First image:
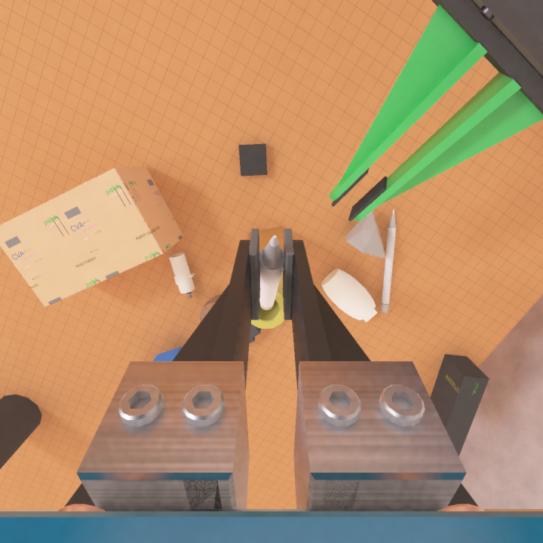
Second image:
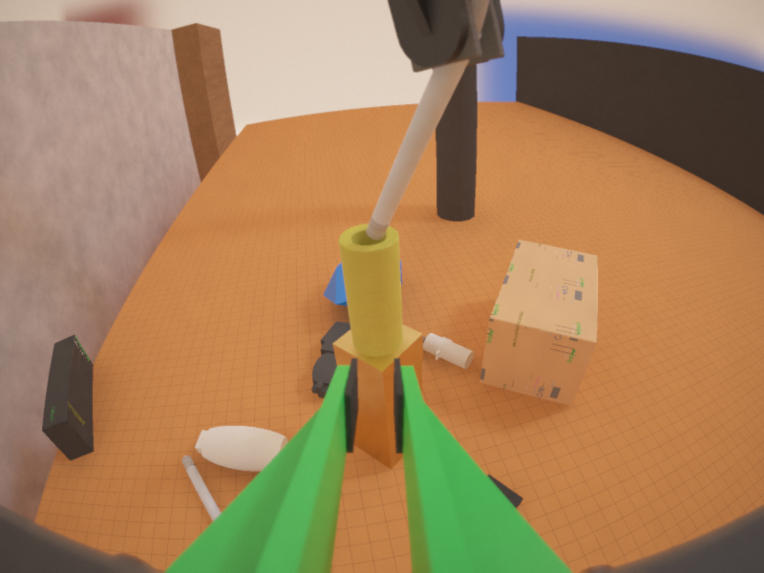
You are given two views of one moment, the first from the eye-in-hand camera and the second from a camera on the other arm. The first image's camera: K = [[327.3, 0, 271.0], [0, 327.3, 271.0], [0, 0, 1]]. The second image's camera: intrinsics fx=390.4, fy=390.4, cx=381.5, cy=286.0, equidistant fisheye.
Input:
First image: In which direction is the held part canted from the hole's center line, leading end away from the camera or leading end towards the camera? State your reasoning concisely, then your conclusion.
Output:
Leading end at [266, 303]
50 mm back along its center line: [268, 285]
If it were straight, that would be at [264, 355]
The difference has a component of 61.0 px towards the camera
At about 2.27 px/mm, that's 61.0 / 2.27 = 26.9 mm
Its back end leans asin(26.9 / 50) = 33° that way, so its leading end points away from the camera
=> away
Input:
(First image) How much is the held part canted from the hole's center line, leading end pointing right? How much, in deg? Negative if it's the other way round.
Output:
-1
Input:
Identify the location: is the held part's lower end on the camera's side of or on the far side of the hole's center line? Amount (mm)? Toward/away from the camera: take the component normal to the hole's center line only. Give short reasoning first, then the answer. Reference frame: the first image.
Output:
The first image: leading end at [266, 303], hole at [266, 309]
The second image: leading end at [374, 233], hole at [368, 236]
Let g be the gap along the axis, d the offset away from the first image's camera, and s the offset to the right in the first image
s ≈ 0.2 mm
In the first image it looks -3.1 mm out along the axis: 0.43 g + 0.9 d = -3.1
In the second image it looks 0.8 mm out along the axis: 0.89 g + 0.38 d - 0.25 s = 0.8
Solving: g = 3.0 mm, d = -4.9 mm
=> camera's side, 4.9 mm
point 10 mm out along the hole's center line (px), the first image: [265, 317]
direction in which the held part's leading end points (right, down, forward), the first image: [-0.03, 0.24, 0.97]
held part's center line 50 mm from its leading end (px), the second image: [416, 139]
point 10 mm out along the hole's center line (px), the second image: [366, 213]
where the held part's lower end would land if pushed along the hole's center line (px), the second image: [375, 240]
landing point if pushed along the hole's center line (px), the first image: [266, 301]
